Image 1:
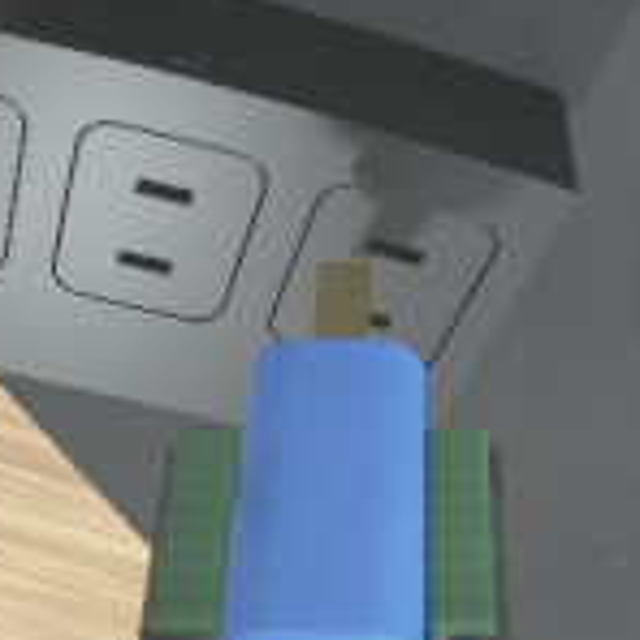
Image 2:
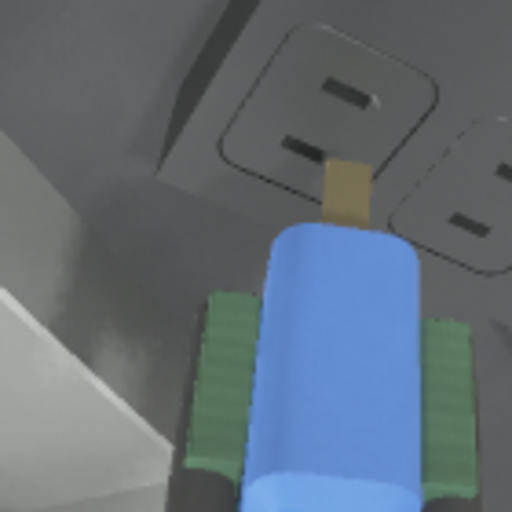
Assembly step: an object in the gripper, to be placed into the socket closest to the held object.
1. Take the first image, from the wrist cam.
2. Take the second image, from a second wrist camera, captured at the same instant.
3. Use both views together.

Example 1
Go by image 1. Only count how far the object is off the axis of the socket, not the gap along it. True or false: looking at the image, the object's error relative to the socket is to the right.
False
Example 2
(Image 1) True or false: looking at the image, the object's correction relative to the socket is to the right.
True
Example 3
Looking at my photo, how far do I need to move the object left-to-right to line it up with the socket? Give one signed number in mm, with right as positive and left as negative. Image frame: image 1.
+4.0 mm
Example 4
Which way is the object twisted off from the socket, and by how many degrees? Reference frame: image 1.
Counterclockwise, 19.4°
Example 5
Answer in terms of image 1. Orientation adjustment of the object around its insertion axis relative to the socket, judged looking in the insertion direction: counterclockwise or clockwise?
clockwise
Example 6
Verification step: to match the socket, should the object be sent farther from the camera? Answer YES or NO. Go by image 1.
YES
